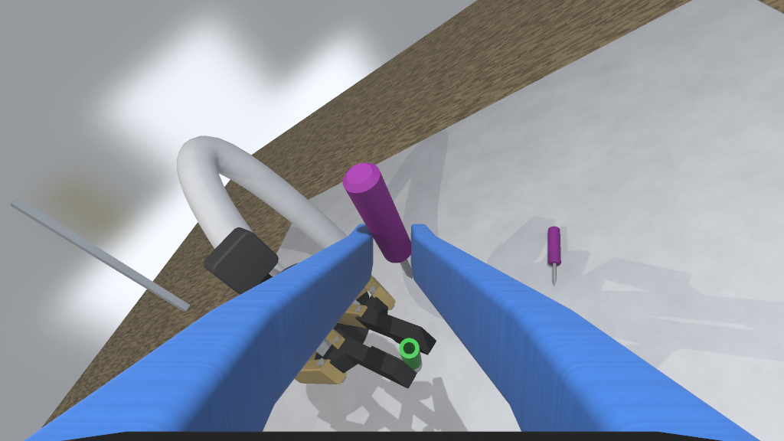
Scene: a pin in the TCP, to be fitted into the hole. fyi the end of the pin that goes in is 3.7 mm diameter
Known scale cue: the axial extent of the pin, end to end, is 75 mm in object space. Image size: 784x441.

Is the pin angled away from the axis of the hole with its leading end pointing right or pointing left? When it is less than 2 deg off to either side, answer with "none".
right
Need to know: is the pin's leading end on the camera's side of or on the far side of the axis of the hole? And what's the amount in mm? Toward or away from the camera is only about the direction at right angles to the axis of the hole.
far side, 28.0 mm
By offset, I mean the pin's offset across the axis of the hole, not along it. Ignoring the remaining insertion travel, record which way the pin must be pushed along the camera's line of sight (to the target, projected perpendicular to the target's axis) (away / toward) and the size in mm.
Toward, 28.0 mm
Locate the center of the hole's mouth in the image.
[409, 348]
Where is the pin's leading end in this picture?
[412, 278]
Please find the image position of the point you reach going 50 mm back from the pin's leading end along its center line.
[381, 217]
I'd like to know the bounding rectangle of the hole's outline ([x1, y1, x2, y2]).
[403, 342, 415, 354]
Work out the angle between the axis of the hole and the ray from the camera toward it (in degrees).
18.3 deg
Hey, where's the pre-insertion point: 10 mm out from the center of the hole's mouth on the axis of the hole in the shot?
[407, 340]
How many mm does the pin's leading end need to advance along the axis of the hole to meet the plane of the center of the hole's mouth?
11.8 mm
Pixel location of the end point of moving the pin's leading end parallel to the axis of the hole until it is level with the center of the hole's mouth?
[413, 289]
